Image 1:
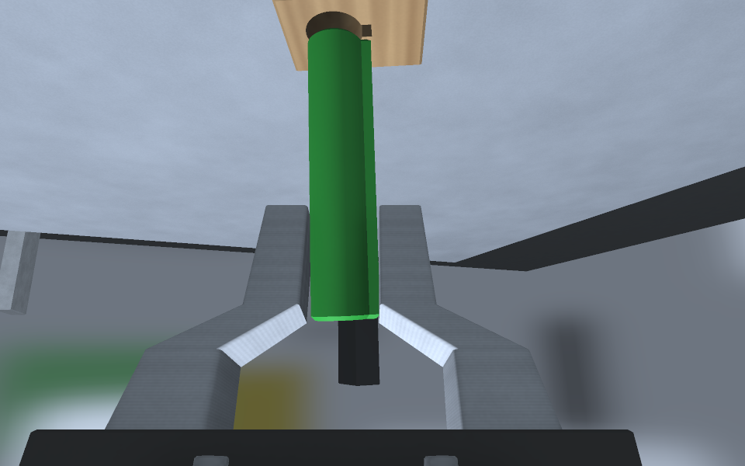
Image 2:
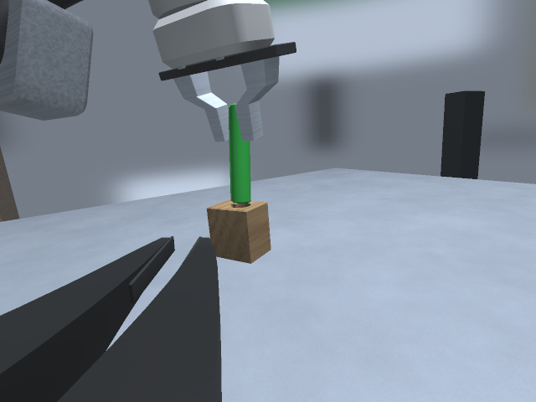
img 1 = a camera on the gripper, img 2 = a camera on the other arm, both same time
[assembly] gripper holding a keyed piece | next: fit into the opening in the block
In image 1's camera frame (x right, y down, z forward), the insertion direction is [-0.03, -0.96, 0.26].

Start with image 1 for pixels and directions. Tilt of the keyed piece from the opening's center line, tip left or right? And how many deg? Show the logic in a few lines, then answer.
Tip at x=334, y=42
50 mm back along its center line: x=339, y=228
If it were straight, that would be at x=336, y=223
The difference has a component of 3.0 px right
At about 4.17 px/mm, that's 3.0 / 4.17 = 0.7 mm
Its tail end leans asin(0.7 / 50) = 1° that way, so its tip points left
Answer: 1 degree left
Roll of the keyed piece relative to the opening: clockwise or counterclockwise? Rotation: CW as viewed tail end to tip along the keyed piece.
Clockwise
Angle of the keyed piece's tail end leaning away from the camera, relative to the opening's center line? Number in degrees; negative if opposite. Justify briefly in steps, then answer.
Tip at x=334, y=42
50 mm back along its center line: x=339, y=228
If it were straight, that would be at x=336, y=223
The difference has a component of 6.8 px farther from the camera
At about 1.17 px/mm, that's 6.8 / 1.17 = 5.8 mm
Its tail end leans asin(5.8 / 50) = 7° that way, so its tip points closer to the camera
Answer: 7
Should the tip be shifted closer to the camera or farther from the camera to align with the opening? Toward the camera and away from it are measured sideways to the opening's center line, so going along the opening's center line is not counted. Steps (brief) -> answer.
Image 1: tip at x=334, y=42, opening at x=334, y=32
Image 2: tip at x=241, y=202, opening at x=241, y=205
Let g be the gap along the axis, d the offset away from image 1's camera, and s the offset to the right in image 1
s ≈ 0.1 mm
In image 1 it looks 2.3 mm out along the axis: 0.77 g + 0.64 d = 2.3
In image 2 it looks 0.6 mm across the axis (right is positive): 0.71 d - 0.71 s = 0.6
Solving: g = 2.2 mm, d = 0.9 mm
Answer: Closer
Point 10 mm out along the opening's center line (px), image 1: x=334, y=65
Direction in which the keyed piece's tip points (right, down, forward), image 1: [-0.03, -0.99, 0.15]
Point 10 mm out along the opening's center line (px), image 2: x=239, y=192
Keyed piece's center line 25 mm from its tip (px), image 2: x=240, y=169
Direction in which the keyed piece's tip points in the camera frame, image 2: [0.01, 0.99, 0.12]
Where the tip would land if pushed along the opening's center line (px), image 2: x=241, y=205
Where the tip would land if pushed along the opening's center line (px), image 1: x=334, y=35
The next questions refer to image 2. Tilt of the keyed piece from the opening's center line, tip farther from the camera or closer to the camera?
Closer
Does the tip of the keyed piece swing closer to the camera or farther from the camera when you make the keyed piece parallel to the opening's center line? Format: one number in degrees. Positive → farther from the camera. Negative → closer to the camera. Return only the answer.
5
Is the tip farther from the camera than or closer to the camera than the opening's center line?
Farther
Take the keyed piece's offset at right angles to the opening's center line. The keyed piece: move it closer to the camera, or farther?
Closer
